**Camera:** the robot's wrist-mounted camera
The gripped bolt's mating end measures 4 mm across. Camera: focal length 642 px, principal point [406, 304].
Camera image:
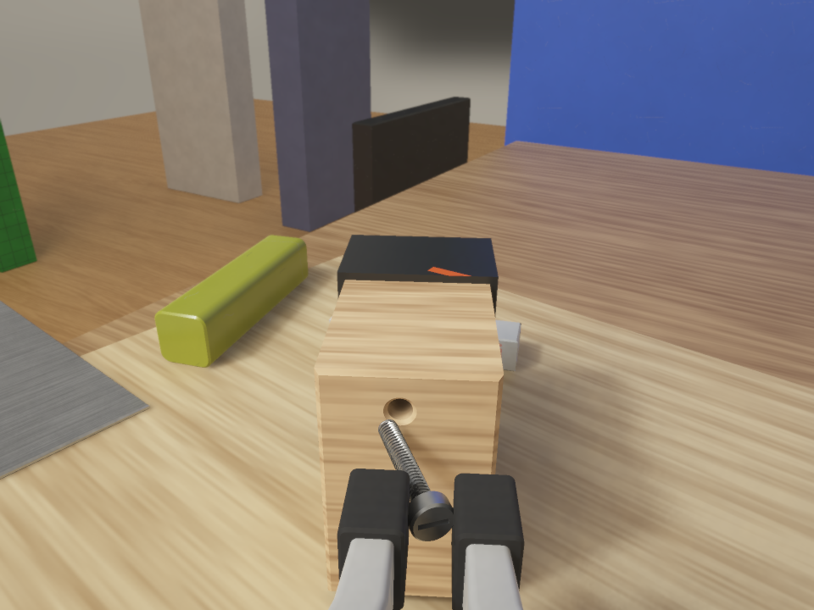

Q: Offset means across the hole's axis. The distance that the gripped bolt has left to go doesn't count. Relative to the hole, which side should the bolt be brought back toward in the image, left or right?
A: Right

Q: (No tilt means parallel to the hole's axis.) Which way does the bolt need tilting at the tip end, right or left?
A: Right

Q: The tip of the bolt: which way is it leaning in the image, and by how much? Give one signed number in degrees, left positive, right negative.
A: 20.2°

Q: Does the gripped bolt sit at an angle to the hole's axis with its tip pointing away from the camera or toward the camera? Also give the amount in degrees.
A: 3.3° away

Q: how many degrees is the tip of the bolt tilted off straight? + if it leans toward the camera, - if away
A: -3.3°

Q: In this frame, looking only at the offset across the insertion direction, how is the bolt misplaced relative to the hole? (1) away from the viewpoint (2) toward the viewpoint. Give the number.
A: 1

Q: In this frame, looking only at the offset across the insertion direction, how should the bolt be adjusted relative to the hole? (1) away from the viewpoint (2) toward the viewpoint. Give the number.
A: 2
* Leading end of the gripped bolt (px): [387, 427]
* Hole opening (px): [400, 411]
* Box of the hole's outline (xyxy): [387, 401, 412, 422]
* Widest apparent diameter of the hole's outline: 26 px
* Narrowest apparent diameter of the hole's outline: 21 px
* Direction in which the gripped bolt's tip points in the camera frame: [-0.30, -0.40, 0.87]
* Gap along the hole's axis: 1.8 mm
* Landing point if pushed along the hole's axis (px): [388, 421]
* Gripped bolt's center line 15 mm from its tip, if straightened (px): [380, 480]
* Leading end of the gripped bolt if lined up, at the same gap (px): [399, 417]
